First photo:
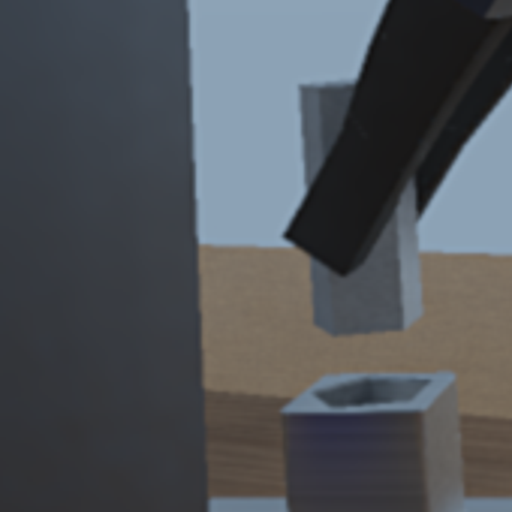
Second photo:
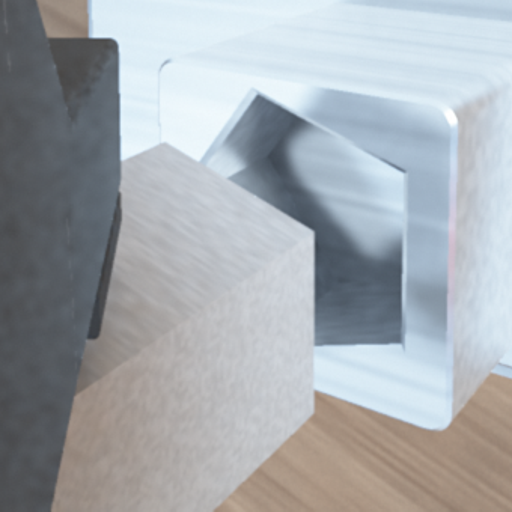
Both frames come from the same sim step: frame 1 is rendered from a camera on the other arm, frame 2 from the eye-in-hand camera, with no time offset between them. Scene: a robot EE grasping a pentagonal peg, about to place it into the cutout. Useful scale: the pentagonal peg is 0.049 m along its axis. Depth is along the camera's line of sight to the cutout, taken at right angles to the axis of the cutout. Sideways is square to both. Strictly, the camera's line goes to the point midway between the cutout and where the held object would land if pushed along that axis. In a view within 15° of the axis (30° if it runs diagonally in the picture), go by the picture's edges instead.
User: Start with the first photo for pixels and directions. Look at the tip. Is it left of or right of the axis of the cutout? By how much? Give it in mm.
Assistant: right, 0.3 mm
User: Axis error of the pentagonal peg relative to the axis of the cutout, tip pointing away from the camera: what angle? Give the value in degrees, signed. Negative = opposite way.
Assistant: 0.2
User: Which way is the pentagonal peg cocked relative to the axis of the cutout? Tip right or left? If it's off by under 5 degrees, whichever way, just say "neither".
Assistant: neither
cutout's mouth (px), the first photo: (371, 390)
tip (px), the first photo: (368, 323)
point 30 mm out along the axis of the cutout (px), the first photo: (362, 241)
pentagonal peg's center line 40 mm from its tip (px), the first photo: (356, 124)
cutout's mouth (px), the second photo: (291, 234)
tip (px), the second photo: (205, 289)
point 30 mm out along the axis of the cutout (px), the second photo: (56, 390)
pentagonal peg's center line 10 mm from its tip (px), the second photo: (122, 344)
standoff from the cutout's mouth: 13.5 mm
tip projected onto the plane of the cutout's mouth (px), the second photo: (293, 231)
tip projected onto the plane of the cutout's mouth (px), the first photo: (372, 390)
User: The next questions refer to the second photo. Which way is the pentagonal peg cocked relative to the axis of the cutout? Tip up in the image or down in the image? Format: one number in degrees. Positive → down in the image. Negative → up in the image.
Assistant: -0.1
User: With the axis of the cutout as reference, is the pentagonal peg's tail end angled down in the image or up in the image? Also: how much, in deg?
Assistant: down, 0.1 degrees
